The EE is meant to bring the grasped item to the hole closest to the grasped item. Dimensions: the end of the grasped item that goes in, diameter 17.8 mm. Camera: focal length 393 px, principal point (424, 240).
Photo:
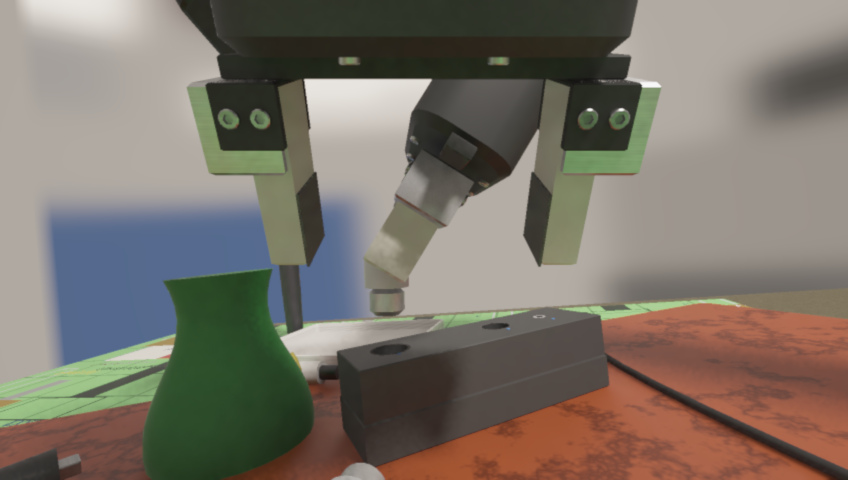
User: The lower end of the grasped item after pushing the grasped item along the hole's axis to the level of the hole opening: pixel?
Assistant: (390, 349)
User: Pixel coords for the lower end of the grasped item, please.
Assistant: (387, 314)
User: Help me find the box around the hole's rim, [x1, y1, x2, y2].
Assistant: [372, 344, 408, 354]
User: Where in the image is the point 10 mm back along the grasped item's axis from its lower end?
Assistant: (386, 294)
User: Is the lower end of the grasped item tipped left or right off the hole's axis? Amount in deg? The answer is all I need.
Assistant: 5° left
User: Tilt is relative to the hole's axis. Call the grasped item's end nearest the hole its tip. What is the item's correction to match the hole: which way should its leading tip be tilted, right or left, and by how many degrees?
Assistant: Right, 5 degrees
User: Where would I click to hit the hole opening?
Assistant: (390, 349)
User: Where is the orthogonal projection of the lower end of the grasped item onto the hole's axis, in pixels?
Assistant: (386, 314)
